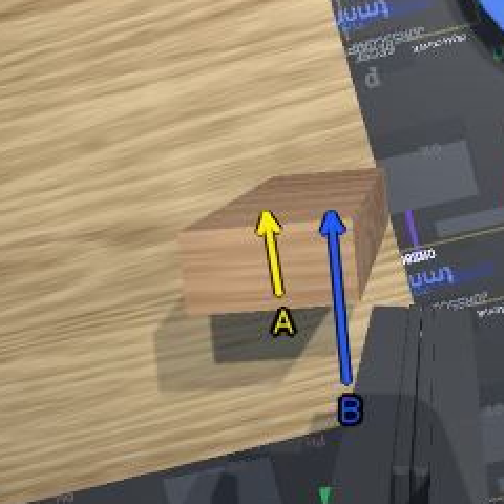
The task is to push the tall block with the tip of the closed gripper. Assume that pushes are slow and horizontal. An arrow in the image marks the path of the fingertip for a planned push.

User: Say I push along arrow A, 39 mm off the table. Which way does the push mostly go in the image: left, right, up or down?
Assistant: up

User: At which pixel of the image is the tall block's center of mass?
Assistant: [307, 225]

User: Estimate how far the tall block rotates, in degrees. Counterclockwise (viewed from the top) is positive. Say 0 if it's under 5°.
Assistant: -42
